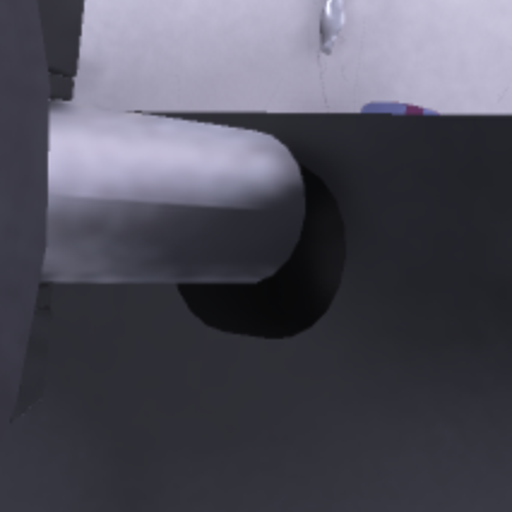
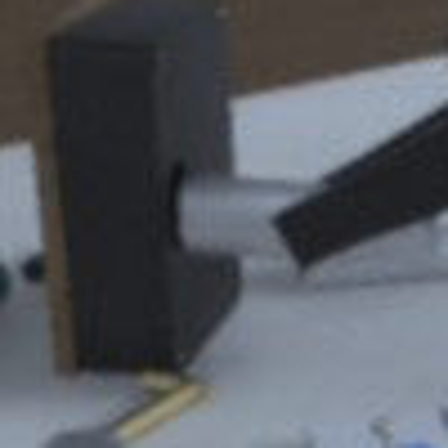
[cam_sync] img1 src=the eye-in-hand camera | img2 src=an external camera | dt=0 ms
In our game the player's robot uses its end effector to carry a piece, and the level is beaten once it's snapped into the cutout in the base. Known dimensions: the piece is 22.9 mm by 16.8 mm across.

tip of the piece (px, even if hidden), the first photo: (231, 204)
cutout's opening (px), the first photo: (253, 247)
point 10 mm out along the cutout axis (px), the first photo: (192, 244)
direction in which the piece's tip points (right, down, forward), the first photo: [0.59, 0.07, 0.80]
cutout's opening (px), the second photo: (179, 204)
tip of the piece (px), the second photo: (185, 213)
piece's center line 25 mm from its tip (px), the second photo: (273, 219)
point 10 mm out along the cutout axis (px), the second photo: (214, 207)
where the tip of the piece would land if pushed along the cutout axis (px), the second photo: (174, 213)
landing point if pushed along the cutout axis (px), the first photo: (249, 206)
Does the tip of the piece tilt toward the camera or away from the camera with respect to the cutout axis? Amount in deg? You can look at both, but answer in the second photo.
0 degrees
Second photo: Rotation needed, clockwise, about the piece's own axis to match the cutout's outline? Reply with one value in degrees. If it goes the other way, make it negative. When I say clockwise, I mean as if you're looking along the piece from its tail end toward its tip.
-2
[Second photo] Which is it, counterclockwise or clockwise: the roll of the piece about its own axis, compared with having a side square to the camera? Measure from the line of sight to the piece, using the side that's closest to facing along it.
counterclockwise
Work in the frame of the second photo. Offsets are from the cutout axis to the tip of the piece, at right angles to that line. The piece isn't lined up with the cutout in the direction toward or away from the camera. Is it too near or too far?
Too near
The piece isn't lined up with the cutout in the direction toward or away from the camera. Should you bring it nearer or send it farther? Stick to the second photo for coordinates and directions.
Farther
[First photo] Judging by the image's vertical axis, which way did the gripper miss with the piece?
Up
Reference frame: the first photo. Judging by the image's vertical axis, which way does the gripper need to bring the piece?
Down
